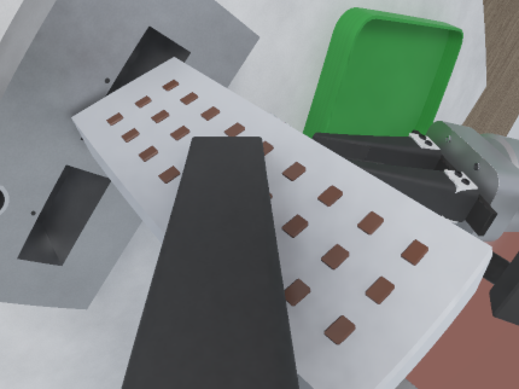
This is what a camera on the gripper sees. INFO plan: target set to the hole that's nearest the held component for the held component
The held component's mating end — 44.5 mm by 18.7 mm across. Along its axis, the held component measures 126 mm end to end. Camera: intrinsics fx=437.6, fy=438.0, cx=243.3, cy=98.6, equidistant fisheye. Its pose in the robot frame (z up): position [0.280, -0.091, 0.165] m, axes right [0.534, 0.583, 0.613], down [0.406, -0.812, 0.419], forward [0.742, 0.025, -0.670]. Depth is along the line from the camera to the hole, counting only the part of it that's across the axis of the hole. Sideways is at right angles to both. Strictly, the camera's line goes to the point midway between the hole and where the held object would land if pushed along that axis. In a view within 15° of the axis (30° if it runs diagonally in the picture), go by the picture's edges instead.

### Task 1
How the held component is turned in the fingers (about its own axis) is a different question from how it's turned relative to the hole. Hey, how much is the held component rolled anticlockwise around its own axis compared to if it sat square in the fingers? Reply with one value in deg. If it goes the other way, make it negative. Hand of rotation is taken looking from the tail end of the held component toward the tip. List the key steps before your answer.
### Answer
Across its tip, its midline runs from (83, 134) to (177, 77)
Square in the fingers, that would run from (79, 124) to (179, 87)
So it's rolled about 12° anticlockwise
Answer: +12
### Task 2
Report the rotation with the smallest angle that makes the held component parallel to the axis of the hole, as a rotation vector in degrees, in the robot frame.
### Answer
[2, 2, 0]
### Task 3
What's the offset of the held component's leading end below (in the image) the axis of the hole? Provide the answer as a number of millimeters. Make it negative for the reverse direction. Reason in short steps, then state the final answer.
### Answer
Tip at (131, 105), hole at (136, 94)
Gap along the axis ≈ 1.0 mm
Pushed straight in, it lands at (130, 104)
Its miss has a component of 10.6 px toward the bottom of the picture
Scale that way ≈ 2.66 px/mm
Offset = 10.6 / 2.66 = 4.0 mm
Answer: +4.0
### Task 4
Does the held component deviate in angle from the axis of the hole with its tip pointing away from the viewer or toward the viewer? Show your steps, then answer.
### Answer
Tip at (131, 105)
50 mm back along its center line: (205, 170)
If it were straight, that would be at (205, 178)
The difference has a component of 4.9 px toward the viewer
At about 2.2 px/mm, that's 4.9 / 2.2 = 2.2 mm
Its tail end leans asin(2.2 / 50) = 3° that way, so its tip points away from the viewer
Answer: away
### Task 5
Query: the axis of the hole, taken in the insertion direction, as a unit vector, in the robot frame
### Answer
[0.00, 0.00, -1.00]
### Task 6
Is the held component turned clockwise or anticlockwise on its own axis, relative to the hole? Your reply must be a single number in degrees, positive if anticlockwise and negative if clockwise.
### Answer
-35
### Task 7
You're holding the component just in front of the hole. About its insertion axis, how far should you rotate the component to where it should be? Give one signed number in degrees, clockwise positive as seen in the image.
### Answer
-35°
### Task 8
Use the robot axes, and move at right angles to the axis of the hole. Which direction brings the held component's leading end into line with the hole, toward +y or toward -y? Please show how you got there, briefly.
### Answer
Move toward the bottom of the picture ≈ -4.0 mm, along [-0.20, -0.98, 0.00]
Move away from the viewer ≈ -1.1 mm, along [0.98, -0.20, 0.00]
y: -4.0 × -0.98 + -1.1 × -0.2 = 4.1 mm
Answer: +y
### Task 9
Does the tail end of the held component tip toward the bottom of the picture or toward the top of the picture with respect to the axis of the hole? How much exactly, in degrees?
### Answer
up, 2 degrees
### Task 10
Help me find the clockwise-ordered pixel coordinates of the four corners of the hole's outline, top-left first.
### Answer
(149, 25), (191, 52), (126, 156), (80, 139)
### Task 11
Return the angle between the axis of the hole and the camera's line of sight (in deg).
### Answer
37 degrees
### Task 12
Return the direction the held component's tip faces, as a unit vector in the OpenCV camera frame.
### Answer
[-0.62, -0.37, 0.70]
